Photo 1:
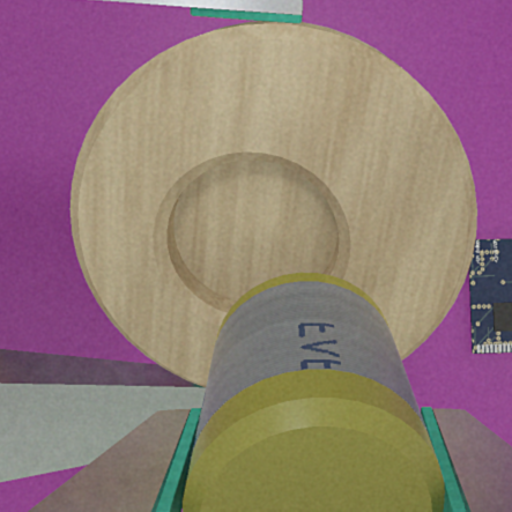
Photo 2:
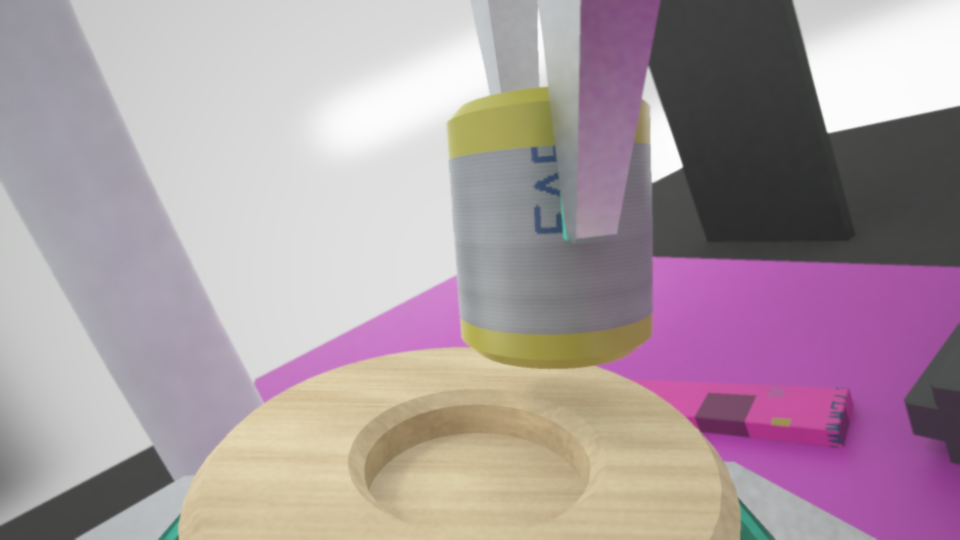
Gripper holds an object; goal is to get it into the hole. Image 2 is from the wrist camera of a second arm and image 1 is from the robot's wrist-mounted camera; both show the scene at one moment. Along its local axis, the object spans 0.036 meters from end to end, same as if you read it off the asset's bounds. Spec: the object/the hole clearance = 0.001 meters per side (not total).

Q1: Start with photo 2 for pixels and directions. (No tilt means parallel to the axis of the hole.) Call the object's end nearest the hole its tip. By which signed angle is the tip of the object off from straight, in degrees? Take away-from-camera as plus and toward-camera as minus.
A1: -2°
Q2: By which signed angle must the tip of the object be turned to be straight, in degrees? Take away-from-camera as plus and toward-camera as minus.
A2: +2°
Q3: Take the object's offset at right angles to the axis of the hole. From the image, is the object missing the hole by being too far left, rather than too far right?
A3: No
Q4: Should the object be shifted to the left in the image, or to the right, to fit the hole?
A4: It should be shifted to the left.
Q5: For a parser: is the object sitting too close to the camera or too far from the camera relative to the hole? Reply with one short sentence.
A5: It is too far from the camera.
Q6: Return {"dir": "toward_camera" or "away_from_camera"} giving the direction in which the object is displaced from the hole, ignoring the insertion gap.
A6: {"dir": "away_from_camera"}
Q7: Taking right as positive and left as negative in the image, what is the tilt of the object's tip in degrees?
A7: 4°
